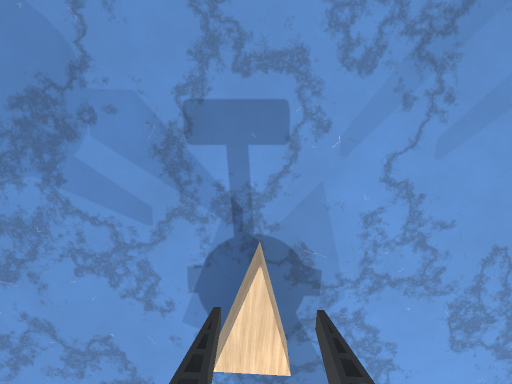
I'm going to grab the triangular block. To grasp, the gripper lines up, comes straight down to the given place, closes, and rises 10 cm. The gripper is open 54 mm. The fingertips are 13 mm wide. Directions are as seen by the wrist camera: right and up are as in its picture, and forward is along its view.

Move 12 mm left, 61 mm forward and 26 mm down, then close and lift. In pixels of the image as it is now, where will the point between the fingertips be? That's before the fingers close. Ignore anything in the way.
(249, 317)

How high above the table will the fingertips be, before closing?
11 mm

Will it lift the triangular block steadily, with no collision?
Yes.

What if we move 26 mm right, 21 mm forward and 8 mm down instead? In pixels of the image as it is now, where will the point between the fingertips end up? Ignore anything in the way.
(308, 316)

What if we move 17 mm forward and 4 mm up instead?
(267, 300)

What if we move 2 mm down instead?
(268, 322)

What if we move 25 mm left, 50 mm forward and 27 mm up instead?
(231, 252)

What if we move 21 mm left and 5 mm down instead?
(230, 326)

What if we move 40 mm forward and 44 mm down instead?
(266, 356)
